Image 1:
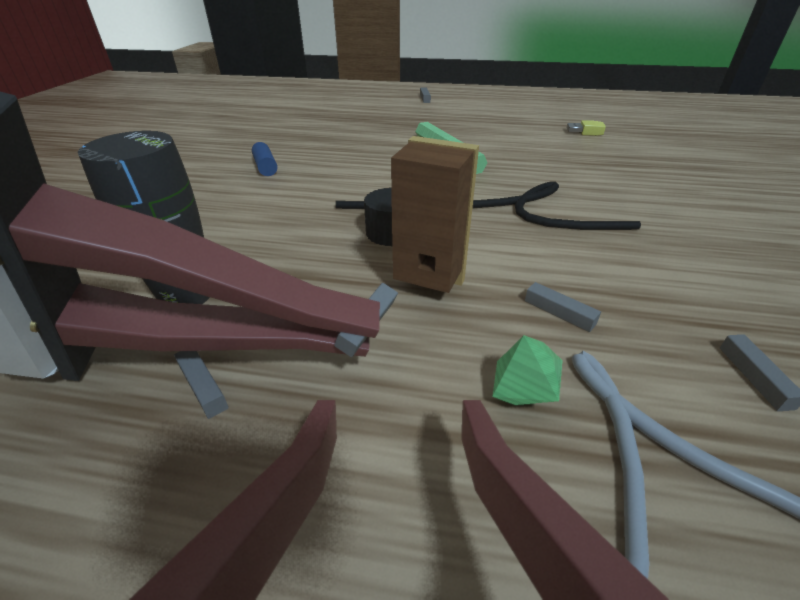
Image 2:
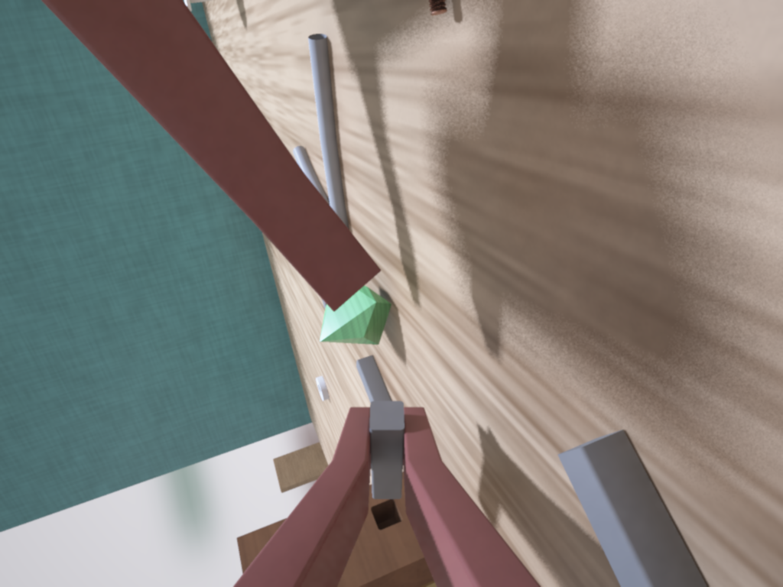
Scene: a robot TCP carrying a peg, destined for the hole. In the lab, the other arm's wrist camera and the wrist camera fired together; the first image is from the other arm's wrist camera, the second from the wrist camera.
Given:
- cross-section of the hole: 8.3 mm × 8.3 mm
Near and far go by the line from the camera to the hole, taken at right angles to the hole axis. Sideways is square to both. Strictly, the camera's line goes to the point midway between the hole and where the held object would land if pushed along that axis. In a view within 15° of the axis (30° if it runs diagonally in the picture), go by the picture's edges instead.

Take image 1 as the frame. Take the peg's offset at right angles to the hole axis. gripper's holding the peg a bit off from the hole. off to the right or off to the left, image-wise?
to the left
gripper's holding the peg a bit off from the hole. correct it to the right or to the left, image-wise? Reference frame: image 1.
to the right
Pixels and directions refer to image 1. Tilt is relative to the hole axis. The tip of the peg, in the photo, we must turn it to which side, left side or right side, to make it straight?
left
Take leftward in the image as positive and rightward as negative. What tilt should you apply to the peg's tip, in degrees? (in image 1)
2°
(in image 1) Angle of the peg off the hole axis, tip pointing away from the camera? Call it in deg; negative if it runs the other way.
-3
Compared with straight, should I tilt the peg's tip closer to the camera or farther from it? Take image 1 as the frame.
Farther from the camera.
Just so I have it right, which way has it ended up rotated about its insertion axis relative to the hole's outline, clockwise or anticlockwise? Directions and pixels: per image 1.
Clockwise
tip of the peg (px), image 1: x=387, y=293
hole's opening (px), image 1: x=426, y=262
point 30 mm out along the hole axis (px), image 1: x=400, y=301
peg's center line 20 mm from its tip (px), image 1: x=362, y=324
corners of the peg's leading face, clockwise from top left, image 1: x=381, y=282, x=398, y=292, x=392, y=304, x=376, y=294
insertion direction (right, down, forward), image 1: [0.40, -0.58, 0.71]
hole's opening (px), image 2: x=386, y=514
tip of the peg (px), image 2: x=387, y=485
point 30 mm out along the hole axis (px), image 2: x=380, y=461
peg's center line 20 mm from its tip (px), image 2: x=387, y=445
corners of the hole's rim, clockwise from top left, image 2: x=369, y=507, x=393, y=497, x=403, y=520, x=379, y=531
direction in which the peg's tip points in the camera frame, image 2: [0.00, 0.75, 0.66]
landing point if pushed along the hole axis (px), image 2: x=391, y=533
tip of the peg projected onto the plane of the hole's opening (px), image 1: x=413, y=258
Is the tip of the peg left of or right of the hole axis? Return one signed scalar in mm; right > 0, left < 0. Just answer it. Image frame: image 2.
+1.0
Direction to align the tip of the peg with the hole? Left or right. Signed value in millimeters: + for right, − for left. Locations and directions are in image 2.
-1.0
